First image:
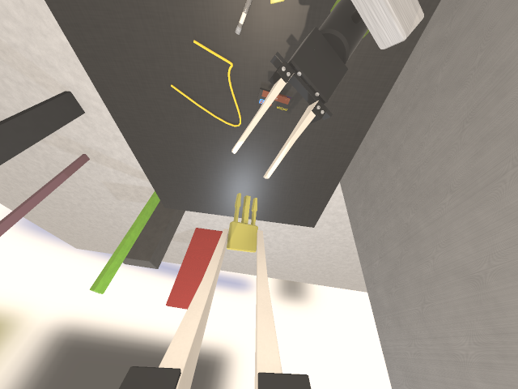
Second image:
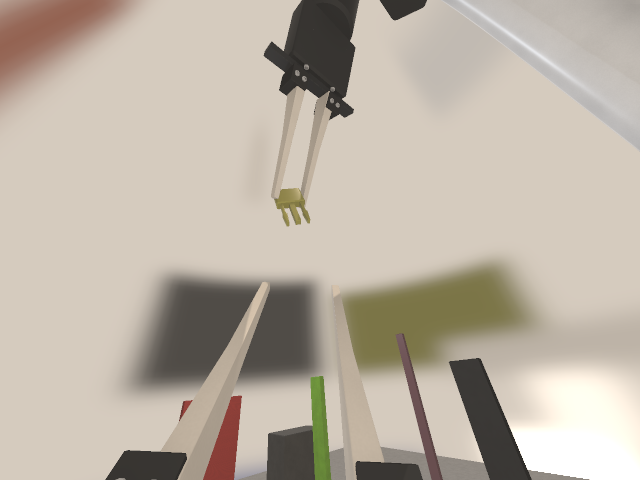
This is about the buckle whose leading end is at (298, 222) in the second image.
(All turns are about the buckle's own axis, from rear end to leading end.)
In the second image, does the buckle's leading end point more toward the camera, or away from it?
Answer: Toward
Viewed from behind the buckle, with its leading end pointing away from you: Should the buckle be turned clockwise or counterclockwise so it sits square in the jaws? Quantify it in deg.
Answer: Counterclockwise, 30°
